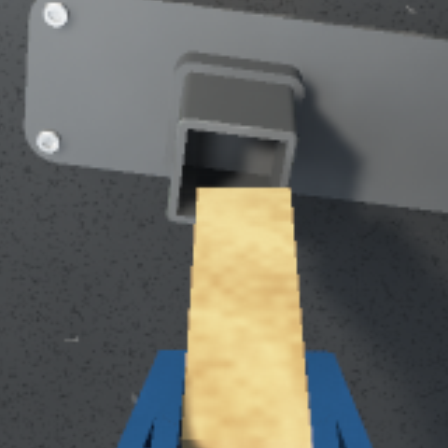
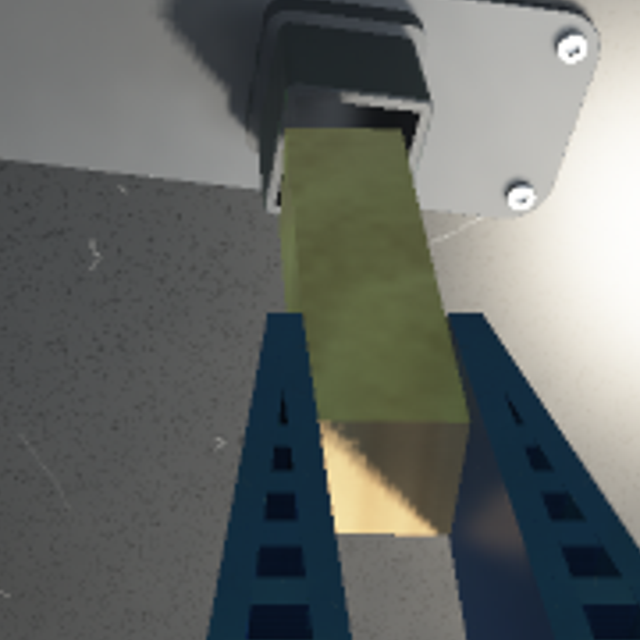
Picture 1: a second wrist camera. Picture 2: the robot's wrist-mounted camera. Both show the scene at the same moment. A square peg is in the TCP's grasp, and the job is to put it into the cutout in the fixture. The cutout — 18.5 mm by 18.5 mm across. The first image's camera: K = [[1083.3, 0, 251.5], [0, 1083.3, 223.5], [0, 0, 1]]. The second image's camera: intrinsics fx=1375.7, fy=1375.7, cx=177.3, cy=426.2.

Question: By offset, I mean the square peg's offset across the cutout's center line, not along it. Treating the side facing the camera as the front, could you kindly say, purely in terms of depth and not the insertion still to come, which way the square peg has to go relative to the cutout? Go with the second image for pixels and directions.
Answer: Toward the back
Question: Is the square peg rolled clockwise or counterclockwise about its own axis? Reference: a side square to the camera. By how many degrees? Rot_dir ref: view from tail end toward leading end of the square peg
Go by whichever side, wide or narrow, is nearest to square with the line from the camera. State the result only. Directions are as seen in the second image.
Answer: Clockwise, 12°
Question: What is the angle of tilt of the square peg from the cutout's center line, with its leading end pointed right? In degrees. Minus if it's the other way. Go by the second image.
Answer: 0
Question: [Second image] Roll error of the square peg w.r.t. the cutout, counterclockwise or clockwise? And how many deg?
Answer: Counterclockwise, 8°
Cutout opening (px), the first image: (230, 179)
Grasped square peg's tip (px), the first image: (243, 227)
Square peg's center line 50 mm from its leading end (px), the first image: (245, 414)
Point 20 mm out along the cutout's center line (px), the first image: (229, 235)
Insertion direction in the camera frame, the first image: [0.00, -0.51, 0.86]
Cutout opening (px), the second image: (346, 159)
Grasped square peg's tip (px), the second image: (338, 180)
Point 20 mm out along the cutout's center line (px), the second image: (359, 230)
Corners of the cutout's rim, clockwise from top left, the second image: (297, 96), (421, 112), (392, 219), (275, 205)
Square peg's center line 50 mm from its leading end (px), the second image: (371, 398)
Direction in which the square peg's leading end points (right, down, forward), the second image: [0.01, -0.64, 0.77]
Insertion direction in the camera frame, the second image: [0.00, -0.65, 0.76]
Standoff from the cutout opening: 11.8 mm
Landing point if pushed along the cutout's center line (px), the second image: (331, 139)
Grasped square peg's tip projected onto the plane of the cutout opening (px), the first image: (244, 195)
